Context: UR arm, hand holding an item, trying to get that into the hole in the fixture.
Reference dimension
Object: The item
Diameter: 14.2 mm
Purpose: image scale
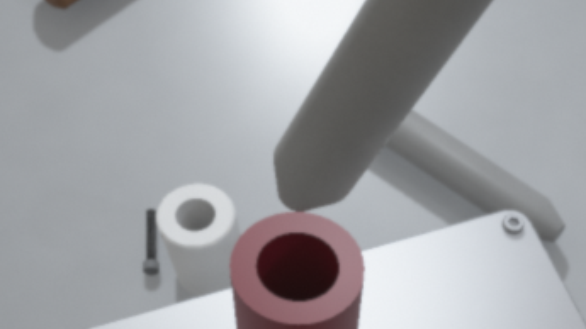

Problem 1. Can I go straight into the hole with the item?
No. Swing the item's back end 21 deg left, pivoting on its leading end. Shift the item 1.0 mm towards the camera. Then guide it straight in.

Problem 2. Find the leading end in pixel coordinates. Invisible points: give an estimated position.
(295, 196)

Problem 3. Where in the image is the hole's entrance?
(298, 266)

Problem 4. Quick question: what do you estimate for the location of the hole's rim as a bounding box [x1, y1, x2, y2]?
[255, 232, 339, 301]

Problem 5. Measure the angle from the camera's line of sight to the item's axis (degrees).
41

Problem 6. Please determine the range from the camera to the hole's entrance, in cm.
19.9 cm

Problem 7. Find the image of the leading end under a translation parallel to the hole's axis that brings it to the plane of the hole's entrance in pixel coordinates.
(295, 261)
